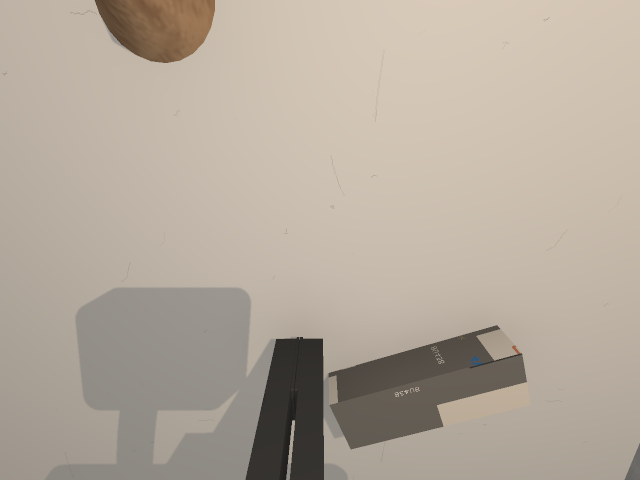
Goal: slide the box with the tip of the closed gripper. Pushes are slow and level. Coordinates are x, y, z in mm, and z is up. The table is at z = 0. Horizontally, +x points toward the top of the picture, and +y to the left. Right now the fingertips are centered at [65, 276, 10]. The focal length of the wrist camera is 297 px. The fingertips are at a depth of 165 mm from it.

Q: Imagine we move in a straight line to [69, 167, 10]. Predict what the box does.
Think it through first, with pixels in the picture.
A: The push goes from [300, 350] to [498, 345].
In the picture, it goes mostly right.
The center of mass is at [423, 388].
The push's line passes above the center of mass.
Pushing right, above the center of mass, turns it clockwise.
Answer: It slides, and turns clockwise by about 10° (seen from above).
